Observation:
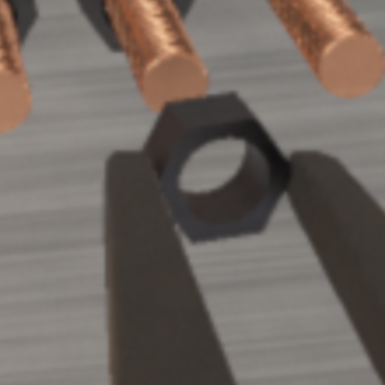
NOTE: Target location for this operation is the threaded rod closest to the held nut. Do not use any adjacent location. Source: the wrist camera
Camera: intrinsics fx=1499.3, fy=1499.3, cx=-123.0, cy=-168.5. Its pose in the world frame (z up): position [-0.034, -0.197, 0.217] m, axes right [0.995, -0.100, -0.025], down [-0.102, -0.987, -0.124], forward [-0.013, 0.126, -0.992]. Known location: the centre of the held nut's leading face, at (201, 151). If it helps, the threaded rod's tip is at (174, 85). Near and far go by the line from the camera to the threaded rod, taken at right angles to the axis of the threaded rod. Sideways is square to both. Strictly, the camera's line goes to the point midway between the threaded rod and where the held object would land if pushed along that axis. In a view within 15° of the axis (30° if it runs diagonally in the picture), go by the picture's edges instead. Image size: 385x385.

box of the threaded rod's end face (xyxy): [141, 54, 208, 116]
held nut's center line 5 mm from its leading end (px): (224, 181)
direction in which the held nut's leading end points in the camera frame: [-0.12, -0.25, 0.96]
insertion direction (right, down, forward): [-0.02, -0.30, 0.95]
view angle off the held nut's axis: 32°
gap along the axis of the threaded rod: 10.0 mm
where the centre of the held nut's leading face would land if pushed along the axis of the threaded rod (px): (175, 91)

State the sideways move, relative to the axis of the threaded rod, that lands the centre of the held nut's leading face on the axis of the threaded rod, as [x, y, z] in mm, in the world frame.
[0.0, 0.5, 0.2]

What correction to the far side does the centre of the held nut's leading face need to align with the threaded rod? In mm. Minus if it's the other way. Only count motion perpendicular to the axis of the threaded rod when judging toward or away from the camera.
-0.6

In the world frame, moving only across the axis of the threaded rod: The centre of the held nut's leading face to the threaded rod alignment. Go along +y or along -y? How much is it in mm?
+y, 0.5 mm

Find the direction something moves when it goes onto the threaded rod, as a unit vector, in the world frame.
[0.00, 0.42, -0.91]

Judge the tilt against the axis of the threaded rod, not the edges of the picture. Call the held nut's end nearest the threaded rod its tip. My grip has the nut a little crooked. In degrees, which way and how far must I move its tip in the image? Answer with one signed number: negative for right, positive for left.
-7°

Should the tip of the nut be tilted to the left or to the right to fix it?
The tip should be tilted to the right.
